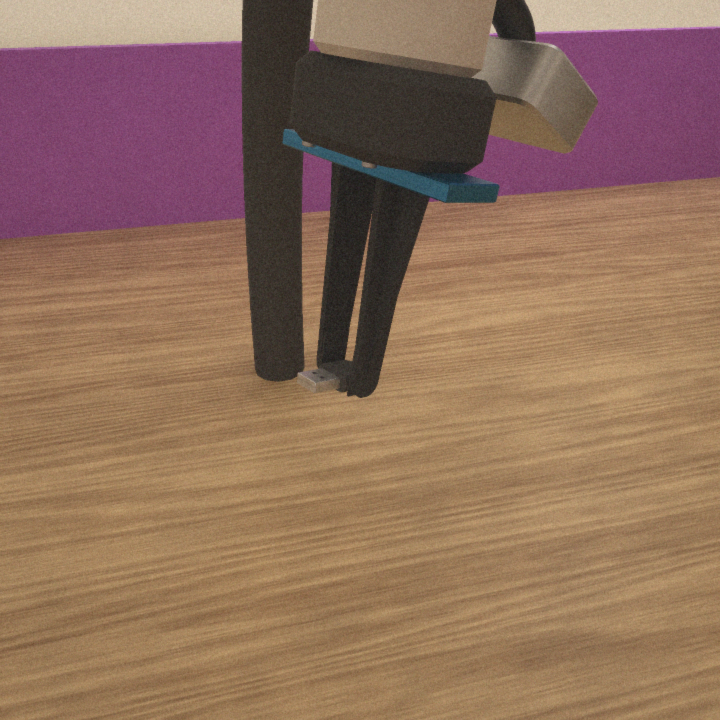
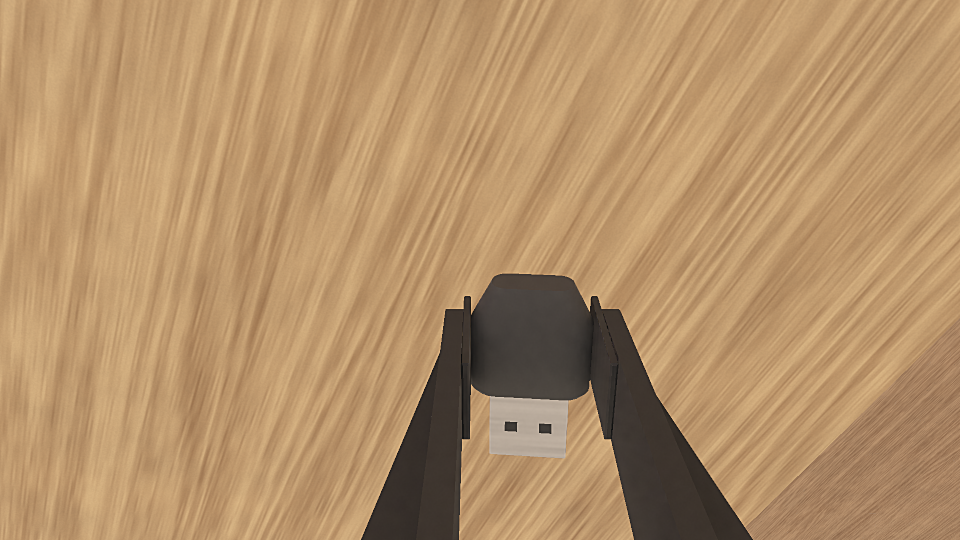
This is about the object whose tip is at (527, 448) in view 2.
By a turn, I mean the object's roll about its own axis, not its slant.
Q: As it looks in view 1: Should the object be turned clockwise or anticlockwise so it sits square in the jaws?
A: clockwise

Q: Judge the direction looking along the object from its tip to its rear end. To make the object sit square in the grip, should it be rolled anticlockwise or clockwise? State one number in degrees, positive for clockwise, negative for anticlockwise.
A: 6
